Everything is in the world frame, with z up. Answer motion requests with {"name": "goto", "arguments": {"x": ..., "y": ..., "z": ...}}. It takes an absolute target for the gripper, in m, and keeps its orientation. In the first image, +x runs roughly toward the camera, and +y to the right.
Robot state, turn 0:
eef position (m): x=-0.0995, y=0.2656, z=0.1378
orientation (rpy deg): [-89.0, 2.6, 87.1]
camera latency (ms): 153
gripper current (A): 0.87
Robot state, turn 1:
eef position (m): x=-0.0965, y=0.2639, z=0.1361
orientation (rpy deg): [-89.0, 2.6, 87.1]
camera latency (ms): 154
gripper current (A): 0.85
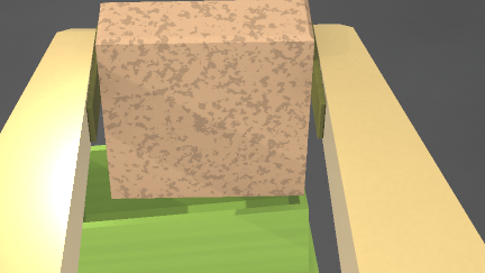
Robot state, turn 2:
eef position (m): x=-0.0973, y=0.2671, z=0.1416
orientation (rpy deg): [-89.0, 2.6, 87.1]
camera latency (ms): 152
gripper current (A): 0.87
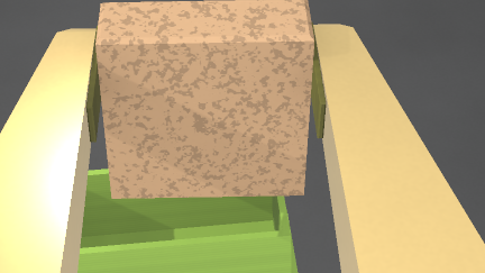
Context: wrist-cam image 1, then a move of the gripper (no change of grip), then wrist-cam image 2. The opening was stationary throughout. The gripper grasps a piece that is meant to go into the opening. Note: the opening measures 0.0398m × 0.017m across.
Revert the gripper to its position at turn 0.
{"name": "goto", "arguments": {"x": -0.0995, "y": 0.2656, "z": 0.1378}}
